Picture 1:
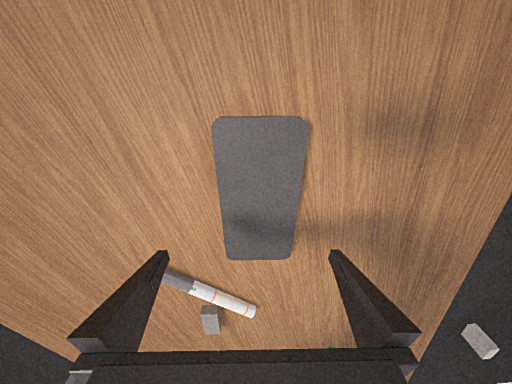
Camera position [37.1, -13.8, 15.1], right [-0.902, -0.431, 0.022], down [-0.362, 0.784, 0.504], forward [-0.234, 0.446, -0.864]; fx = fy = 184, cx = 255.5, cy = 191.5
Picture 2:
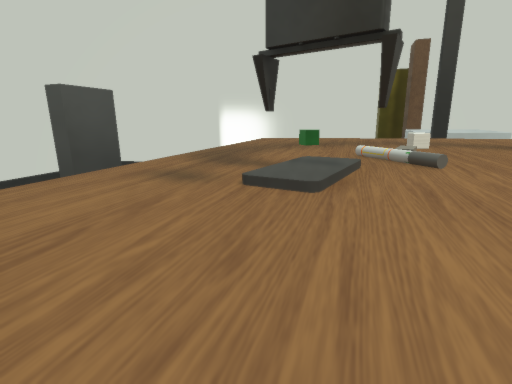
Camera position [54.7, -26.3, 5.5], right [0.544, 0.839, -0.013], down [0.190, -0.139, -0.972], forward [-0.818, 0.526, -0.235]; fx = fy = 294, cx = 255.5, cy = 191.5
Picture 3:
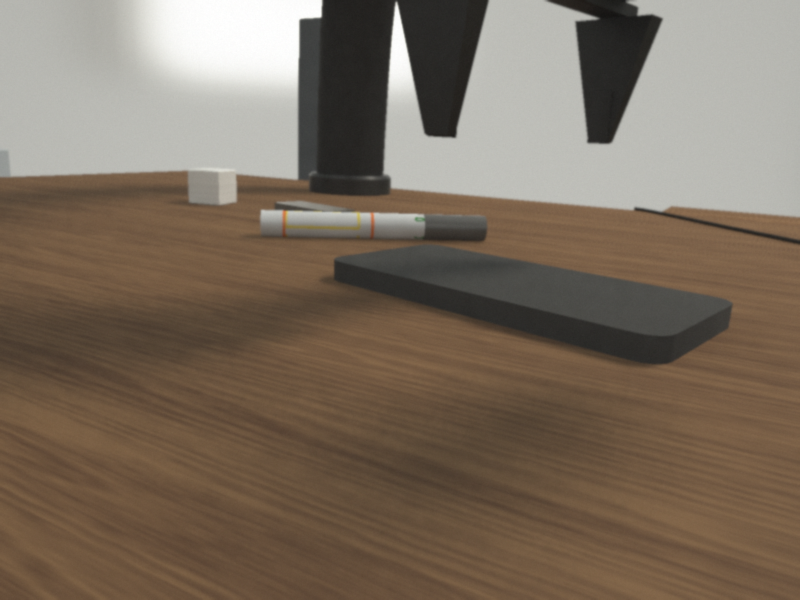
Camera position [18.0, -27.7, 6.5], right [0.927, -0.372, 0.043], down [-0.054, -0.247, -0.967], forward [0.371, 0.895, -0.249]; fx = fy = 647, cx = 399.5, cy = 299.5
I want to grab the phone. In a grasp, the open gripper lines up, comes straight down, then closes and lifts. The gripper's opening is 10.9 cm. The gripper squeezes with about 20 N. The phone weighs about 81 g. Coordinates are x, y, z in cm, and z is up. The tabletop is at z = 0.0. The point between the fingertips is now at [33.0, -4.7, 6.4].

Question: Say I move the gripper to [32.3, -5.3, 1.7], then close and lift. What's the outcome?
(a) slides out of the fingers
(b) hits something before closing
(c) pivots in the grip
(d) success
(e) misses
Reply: e

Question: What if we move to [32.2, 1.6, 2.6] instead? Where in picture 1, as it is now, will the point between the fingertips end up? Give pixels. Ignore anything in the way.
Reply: [231, 265]

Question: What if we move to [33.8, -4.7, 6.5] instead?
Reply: [239, 251]

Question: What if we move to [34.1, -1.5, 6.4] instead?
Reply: [219, 277]

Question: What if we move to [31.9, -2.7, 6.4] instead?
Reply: [252, 275]

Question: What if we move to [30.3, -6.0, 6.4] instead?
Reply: [294, 252]

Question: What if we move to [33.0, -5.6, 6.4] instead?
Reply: [255, 245]

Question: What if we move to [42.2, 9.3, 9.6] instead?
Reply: [62, 370]

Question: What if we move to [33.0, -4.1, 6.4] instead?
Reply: [246, 259]
